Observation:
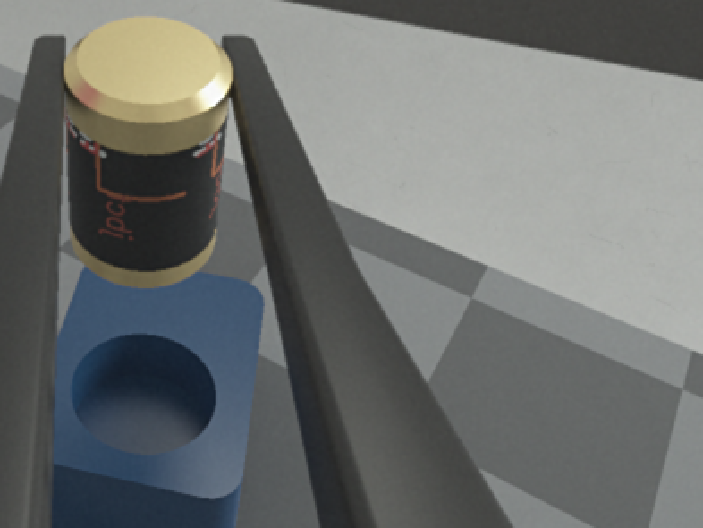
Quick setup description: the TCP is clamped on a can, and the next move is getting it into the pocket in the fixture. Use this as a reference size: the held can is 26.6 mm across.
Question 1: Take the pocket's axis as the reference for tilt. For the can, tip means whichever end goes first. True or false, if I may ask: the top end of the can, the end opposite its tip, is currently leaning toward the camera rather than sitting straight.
True
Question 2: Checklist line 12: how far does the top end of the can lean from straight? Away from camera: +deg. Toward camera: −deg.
-5°
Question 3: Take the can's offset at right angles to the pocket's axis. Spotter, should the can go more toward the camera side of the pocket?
Yes
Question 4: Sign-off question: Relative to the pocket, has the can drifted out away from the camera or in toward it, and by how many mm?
Out away from the camera, 4.7 mm
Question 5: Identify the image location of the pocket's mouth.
[143, 390]
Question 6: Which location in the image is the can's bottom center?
[142, 237]
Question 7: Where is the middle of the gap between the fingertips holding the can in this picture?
[143, 43]
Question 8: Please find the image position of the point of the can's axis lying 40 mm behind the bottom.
[147, 65]
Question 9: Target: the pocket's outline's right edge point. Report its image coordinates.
[216, 395]
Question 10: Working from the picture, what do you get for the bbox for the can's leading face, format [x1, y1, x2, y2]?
[81, 193, 203, 285]
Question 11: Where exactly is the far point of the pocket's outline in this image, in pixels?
[145, 334]
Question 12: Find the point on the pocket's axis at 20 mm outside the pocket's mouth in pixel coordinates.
[146, 320]
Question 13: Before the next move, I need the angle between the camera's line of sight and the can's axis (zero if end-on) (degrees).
42°
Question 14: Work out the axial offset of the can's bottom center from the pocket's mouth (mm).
36.3 mm
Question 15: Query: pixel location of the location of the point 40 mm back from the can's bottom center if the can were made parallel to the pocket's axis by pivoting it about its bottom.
[149, 52]
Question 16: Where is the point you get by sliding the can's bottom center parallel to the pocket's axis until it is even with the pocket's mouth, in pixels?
[136, 370]
